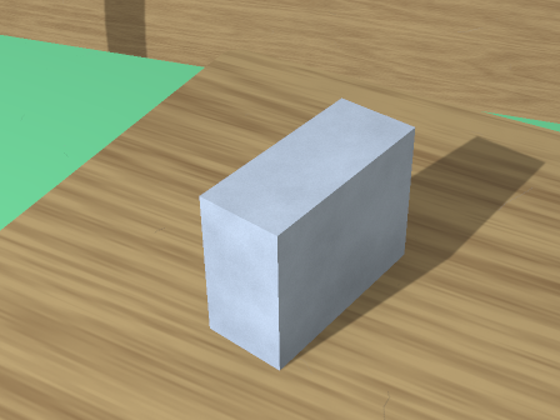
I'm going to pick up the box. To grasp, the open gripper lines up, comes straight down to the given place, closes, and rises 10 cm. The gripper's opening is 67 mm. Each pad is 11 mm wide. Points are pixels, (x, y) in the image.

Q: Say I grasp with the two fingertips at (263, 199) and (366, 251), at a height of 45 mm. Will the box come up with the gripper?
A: Yes.
